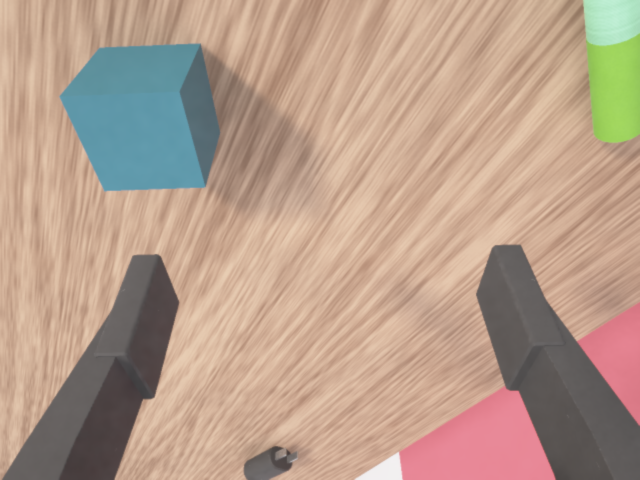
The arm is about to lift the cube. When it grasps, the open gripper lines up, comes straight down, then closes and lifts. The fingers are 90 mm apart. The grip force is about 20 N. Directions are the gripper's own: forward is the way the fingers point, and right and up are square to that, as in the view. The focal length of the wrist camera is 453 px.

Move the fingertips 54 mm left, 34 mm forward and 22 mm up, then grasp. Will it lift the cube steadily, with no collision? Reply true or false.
false
